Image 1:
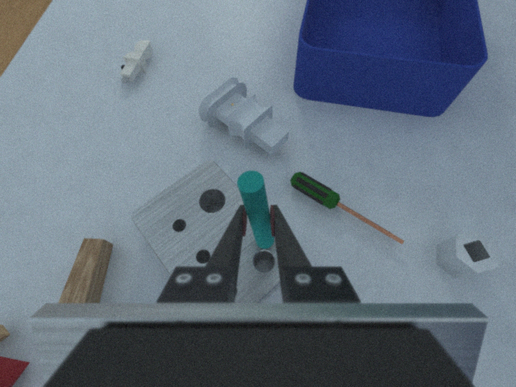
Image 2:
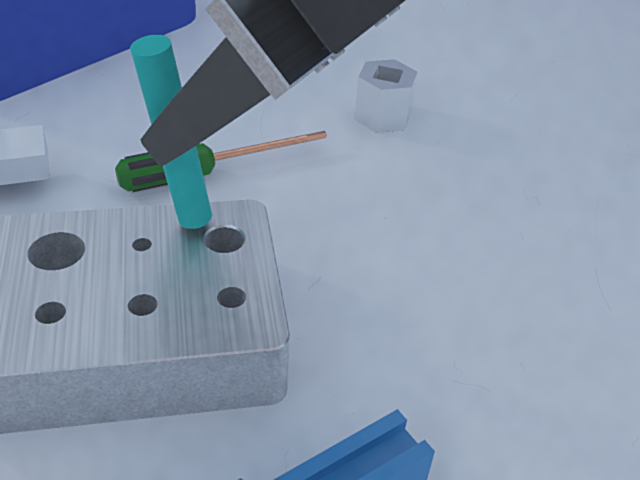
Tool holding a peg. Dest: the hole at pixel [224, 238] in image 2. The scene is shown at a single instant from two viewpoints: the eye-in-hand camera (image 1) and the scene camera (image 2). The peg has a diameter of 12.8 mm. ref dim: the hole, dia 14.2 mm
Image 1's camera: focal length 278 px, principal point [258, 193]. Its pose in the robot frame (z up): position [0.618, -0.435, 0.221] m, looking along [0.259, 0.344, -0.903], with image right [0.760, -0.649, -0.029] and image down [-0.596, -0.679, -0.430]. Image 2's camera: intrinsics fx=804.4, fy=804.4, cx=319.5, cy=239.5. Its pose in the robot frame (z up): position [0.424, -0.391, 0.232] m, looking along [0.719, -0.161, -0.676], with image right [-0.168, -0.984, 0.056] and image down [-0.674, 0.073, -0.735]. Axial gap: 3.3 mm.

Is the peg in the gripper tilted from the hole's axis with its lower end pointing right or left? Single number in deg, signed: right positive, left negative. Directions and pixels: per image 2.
8

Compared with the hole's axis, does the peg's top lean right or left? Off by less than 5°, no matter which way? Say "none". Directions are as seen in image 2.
left

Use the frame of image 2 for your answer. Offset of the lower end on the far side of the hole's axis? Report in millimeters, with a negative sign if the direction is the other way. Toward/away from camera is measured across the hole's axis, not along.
9.1

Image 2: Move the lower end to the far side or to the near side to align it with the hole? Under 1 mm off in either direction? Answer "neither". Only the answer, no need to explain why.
near side
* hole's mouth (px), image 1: [264, 260]
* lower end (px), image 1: [265, 239]
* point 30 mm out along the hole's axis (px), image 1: [263, 250]
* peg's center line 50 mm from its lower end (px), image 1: [256, 204]
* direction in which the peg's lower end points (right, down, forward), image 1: [0.12, 0.53, 0.84]
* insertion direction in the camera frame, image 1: [0.03, 0.43, 0.90]
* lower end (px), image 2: [195, 216]
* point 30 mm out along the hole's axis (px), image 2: [222, 174]
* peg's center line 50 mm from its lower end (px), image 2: [166, 104]
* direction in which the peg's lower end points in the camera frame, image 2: [0.09, 0.72, 0.69]
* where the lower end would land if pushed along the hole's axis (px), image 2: [195, 223]
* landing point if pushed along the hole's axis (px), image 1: [265, 241]

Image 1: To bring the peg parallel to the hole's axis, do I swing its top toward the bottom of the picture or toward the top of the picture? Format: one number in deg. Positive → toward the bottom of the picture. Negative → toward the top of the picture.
6

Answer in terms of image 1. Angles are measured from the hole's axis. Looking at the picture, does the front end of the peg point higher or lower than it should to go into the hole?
lower
